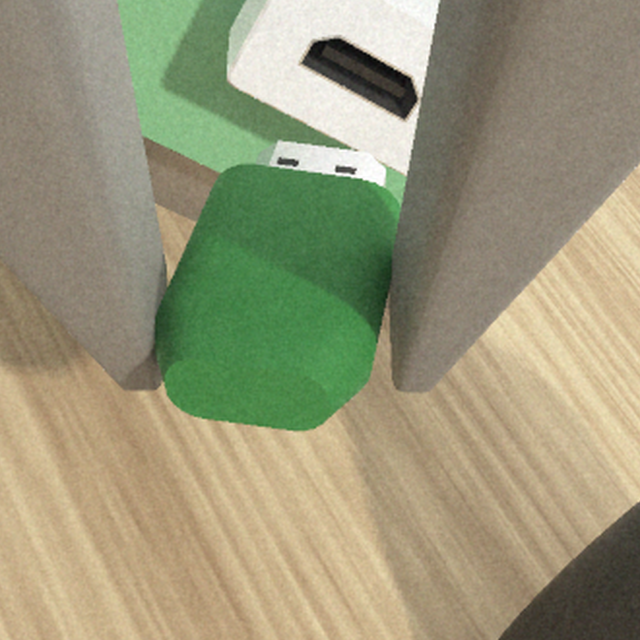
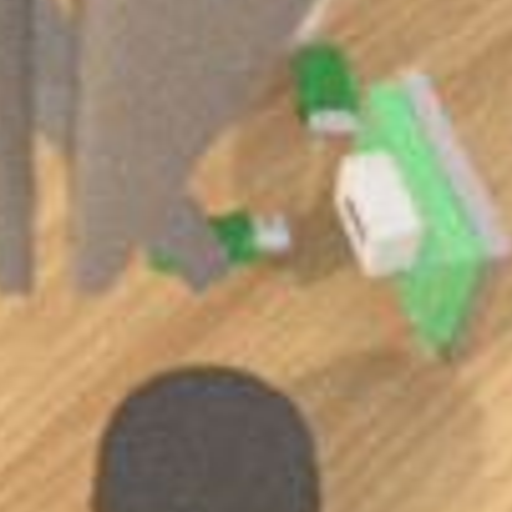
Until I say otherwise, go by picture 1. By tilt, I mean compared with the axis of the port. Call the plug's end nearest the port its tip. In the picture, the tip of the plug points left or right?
right
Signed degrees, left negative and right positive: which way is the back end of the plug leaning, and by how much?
-12°
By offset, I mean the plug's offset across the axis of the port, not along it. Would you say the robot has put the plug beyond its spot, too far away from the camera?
Yes
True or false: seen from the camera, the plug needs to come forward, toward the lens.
True
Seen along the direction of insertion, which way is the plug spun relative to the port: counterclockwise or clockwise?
It's spun counterclockwise.
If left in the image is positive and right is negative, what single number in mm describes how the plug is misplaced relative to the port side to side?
+6 mm
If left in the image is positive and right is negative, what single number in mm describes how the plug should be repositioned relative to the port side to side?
-6 mm
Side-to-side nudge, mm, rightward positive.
6 mm
